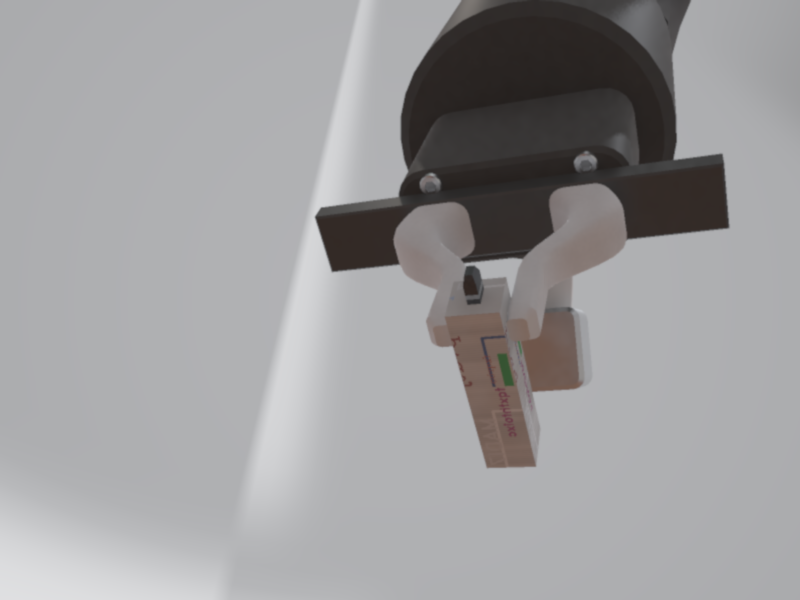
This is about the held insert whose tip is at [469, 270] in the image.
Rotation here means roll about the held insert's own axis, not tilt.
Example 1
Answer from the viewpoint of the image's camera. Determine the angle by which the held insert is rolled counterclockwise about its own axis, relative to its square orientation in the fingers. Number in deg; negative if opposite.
0
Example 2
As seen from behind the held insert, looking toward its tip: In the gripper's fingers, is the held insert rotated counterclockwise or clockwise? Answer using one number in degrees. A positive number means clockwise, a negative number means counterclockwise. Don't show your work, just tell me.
0
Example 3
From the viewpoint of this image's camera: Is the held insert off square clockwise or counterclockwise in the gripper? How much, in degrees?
0°
